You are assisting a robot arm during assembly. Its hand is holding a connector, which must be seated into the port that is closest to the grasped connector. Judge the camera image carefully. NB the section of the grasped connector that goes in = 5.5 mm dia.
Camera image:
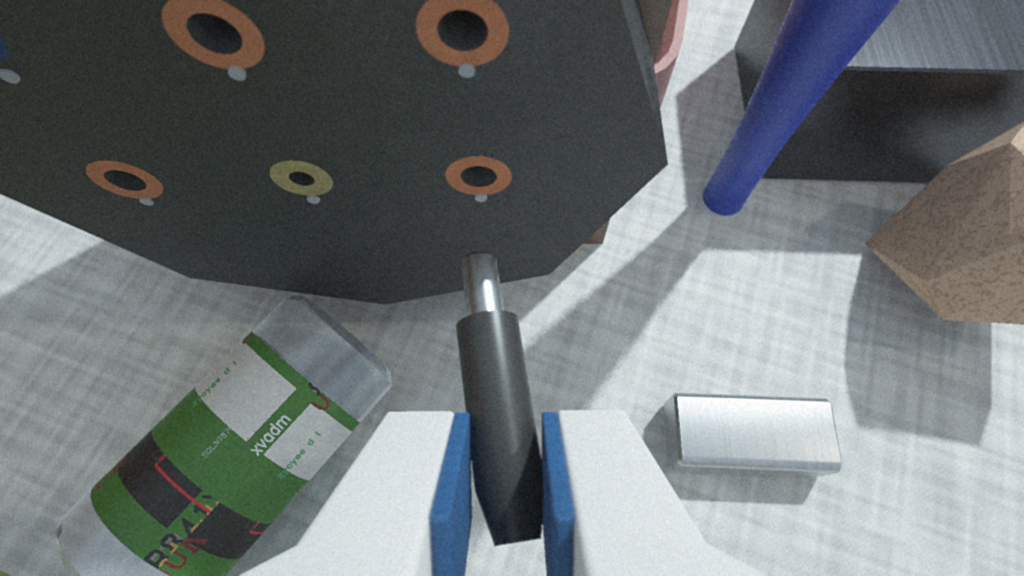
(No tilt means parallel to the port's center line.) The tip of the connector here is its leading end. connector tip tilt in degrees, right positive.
-8
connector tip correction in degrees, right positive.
8
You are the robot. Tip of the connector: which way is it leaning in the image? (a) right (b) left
b
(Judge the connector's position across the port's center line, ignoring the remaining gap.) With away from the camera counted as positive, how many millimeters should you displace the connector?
-3.6 mm
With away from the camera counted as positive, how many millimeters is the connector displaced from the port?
3.6 mm
